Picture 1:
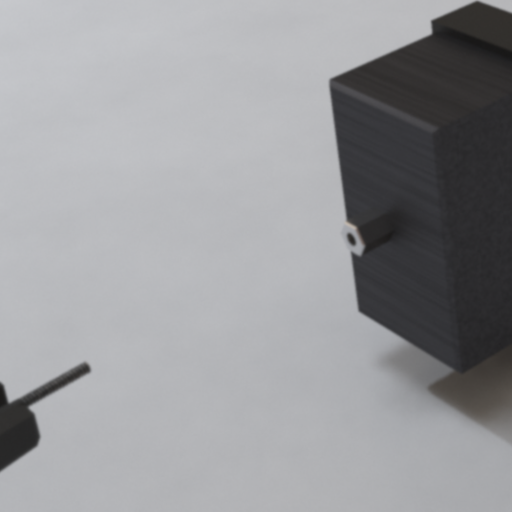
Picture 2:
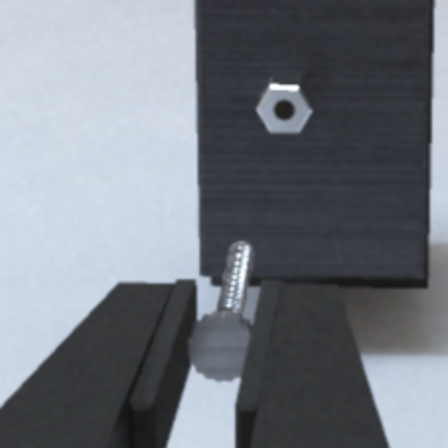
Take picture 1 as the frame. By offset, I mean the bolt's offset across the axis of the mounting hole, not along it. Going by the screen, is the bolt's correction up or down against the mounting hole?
The correction is down on the screen.
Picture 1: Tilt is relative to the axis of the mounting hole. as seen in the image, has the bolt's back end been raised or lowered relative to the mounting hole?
it's been lowered.
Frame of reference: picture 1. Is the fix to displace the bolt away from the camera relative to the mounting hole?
Yes
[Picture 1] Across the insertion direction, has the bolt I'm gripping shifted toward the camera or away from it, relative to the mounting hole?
It has shifted toward the camera.
